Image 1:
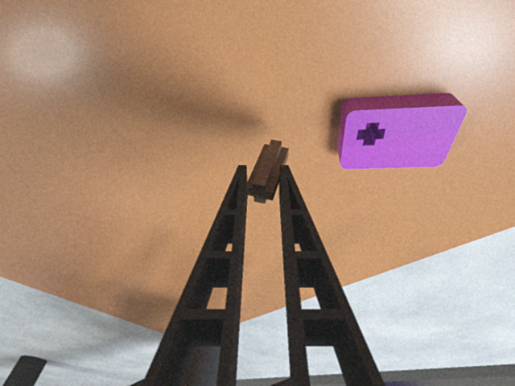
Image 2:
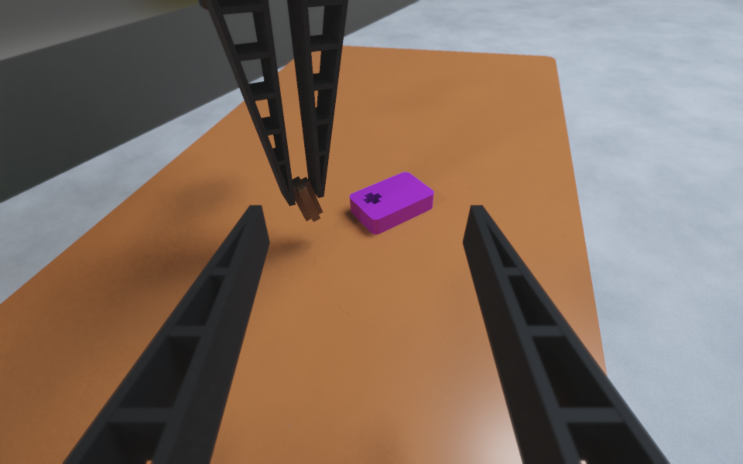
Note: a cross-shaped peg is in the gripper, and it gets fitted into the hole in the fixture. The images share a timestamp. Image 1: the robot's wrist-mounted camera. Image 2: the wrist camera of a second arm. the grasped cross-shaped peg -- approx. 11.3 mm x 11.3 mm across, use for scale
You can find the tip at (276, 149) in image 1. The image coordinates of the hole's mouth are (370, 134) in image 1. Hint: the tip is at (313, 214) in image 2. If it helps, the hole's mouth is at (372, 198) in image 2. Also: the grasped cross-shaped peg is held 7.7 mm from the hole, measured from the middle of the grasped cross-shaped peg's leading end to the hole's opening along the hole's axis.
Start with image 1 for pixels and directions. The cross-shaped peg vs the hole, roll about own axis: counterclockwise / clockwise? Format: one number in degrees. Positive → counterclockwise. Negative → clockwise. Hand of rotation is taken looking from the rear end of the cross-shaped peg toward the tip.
-5

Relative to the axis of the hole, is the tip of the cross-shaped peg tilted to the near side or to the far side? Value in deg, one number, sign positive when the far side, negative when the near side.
-3

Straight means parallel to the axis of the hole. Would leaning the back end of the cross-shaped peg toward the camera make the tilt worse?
No

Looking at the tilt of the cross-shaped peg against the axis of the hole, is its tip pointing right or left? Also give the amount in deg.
Right, 14 deg

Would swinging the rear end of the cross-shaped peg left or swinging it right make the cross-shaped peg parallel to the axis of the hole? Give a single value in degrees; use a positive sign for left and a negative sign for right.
-14

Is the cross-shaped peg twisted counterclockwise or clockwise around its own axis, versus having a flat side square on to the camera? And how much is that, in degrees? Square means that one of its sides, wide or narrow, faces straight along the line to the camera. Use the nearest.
Counterclockwise, 15 deg

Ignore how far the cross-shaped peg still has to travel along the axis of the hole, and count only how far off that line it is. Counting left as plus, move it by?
-42.1 mm

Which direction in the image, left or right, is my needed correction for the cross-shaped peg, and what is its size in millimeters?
Right, 42.1 mm
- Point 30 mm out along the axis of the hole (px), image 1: (388, 177)
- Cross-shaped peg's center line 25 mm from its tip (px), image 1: (260, 190)
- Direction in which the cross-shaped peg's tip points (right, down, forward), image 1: [0.28, -0.73, 0.62]
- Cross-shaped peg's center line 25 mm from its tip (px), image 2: (299, 186)
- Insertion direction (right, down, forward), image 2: [0.04, 0.73, 0.69]
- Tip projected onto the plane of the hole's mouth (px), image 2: (315, 224)
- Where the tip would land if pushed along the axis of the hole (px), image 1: (277, 140)
